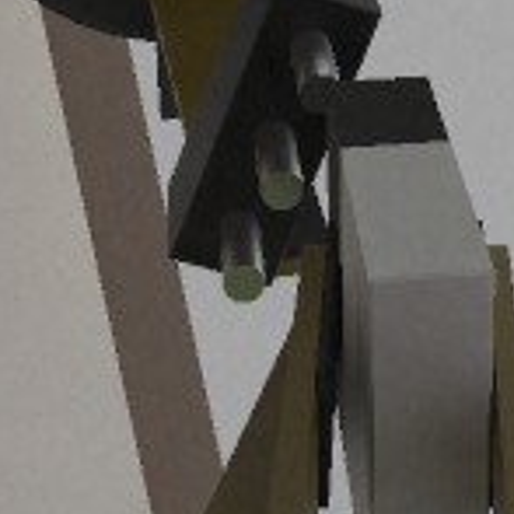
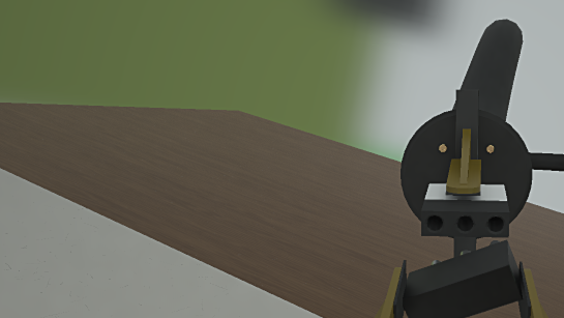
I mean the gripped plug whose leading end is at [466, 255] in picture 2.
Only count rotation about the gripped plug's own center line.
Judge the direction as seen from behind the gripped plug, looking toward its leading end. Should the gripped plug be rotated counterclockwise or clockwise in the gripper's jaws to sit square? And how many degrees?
clockwise, 22°

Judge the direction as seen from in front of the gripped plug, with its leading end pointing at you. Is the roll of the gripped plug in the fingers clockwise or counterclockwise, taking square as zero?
clockwise

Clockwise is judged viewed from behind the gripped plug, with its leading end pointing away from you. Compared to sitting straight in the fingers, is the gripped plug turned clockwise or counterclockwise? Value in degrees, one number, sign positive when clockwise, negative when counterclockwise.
-22

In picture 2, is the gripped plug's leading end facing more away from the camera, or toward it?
away

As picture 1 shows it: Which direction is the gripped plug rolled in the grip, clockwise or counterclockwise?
clockwise
